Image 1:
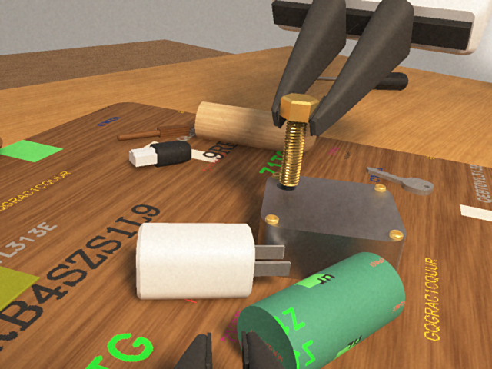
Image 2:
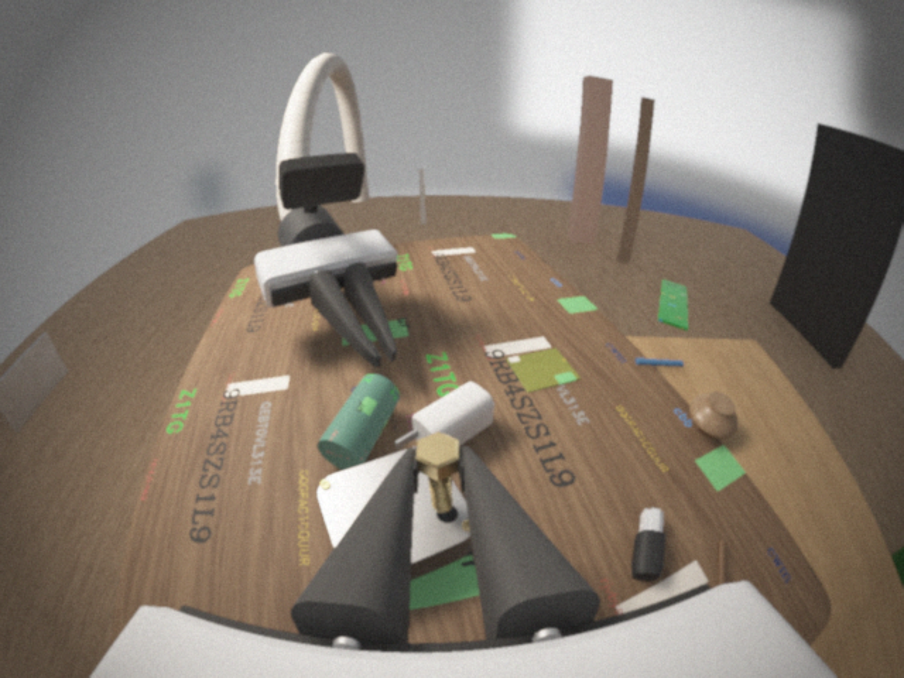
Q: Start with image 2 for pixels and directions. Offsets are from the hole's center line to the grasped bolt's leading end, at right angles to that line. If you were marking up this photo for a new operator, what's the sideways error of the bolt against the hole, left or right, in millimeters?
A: Left, 2.3 mm

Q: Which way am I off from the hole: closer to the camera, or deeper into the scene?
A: Deeper into the scene.
